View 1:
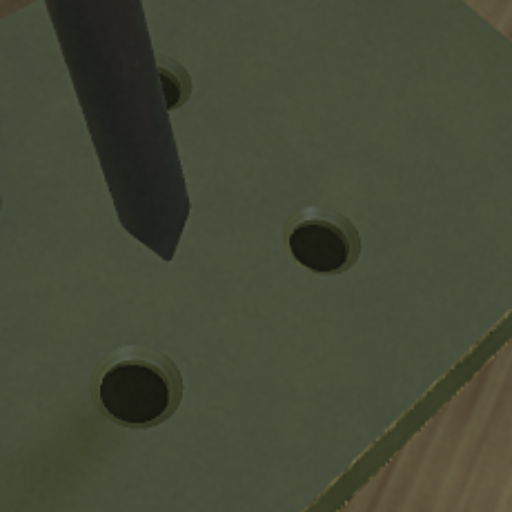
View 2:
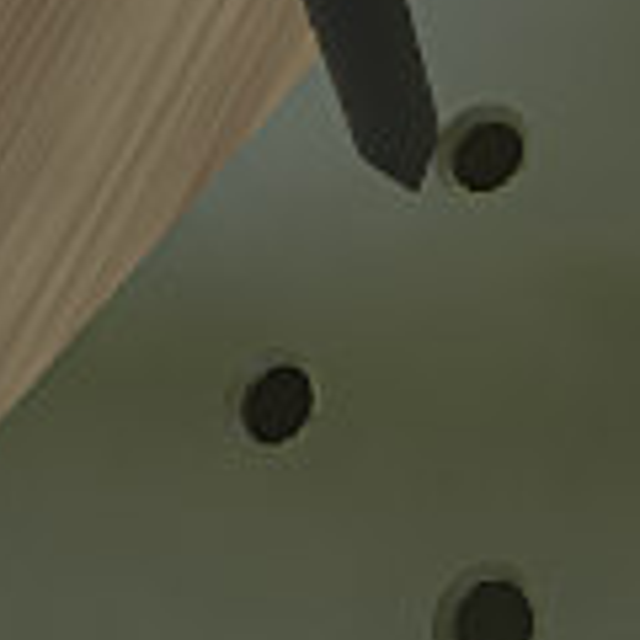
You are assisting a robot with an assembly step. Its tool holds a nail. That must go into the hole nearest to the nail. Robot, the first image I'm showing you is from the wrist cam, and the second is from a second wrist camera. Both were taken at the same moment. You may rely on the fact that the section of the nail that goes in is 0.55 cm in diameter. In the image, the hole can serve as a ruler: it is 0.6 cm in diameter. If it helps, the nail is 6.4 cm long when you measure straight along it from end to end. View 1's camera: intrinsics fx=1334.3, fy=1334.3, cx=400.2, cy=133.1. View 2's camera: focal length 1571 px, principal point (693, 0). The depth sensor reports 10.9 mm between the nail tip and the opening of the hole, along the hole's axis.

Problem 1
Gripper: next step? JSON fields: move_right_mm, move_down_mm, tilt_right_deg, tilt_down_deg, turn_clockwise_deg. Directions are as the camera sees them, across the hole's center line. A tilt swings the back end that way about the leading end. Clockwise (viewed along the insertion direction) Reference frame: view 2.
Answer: {"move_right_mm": 0.2, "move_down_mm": -6.4, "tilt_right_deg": -16, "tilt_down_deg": 7, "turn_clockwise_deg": 0}
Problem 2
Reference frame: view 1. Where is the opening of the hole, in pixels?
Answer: (137, 386)
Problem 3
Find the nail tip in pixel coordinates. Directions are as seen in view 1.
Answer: (168, 256)
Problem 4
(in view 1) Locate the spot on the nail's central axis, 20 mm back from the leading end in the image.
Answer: (130, 127)
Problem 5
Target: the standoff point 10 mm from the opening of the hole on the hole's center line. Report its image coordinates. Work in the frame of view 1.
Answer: (155, 328)
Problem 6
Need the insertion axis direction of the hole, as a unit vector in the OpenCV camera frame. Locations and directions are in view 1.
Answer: [-0.29, 0.60, 0.74]
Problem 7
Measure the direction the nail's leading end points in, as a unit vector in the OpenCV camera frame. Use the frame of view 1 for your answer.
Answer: [-0.02, 0.53, 0.85]
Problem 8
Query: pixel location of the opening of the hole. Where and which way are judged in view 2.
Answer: (482, 151)
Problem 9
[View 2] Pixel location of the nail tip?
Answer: (414, 187)
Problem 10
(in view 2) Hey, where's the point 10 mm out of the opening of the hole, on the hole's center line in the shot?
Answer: (428, 105)
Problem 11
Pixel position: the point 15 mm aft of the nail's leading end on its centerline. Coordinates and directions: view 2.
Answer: (381, 82)
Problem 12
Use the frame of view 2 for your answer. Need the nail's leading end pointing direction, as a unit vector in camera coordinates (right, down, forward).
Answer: [-0.02, 0.53, 0.85]
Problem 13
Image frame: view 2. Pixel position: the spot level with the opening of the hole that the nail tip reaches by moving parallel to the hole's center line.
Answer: (474, 232)
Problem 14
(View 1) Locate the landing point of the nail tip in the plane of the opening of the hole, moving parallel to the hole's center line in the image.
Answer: (148, 321)
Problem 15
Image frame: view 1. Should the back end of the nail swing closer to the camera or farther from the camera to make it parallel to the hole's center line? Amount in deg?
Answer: 9 degrees farther
